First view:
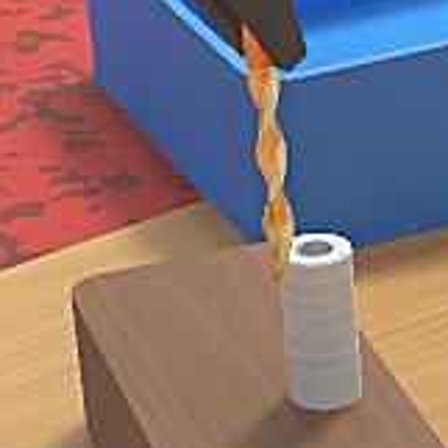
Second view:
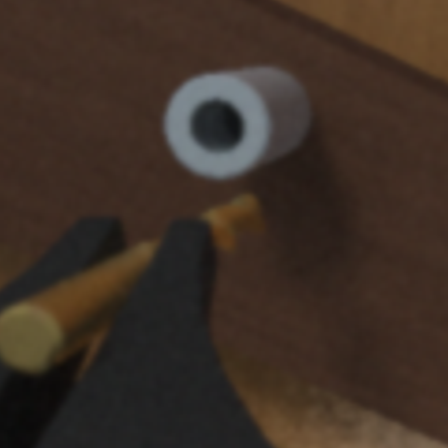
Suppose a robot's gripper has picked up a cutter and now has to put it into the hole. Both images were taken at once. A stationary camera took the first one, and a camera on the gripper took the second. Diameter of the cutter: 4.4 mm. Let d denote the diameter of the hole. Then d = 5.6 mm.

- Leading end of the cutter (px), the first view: (283, 274)
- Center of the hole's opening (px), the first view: (314, 248)
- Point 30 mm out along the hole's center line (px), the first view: (299, 56)
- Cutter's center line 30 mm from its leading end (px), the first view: (263, 78)
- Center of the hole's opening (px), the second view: (217, 127)
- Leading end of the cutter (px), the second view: (252, 214)
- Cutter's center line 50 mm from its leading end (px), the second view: (70, 315)
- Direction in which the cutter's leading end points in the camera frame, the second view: [0.01, -0.18, 0.98]
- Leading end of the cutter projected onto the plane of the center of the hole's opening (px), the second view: (252, 213)
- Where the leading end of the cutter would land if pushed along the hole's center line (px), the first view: (283, 275)
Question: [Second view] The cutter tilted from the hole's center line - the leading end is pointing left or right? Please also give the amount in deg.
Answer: Right, 2°
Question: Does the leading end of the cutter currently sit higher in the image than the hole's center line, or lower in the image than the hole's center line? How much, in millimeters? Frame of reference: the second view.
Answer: Lower, 9 mm
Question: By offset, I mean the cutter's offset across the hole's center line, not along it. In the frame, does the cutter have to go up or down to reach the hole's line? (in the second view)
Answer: It has to go up in the frame.
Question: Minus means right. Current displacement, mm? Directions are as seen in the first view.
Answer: 5 mm
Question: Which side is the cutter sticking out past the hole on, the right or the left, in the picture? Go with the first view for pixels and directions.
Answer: left
